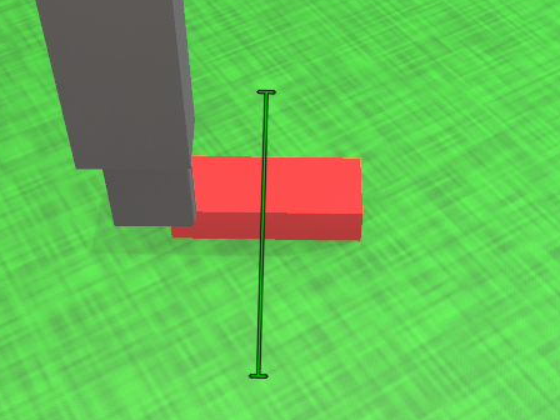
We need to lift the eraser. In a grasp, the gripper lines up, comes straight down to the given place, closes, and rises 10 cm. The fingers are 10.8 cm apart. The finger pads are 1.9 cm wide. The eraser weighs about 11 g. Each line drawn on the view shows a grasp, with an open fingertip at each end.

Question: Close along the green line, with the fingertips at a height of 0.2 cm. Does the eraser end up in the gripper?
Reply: Yes.
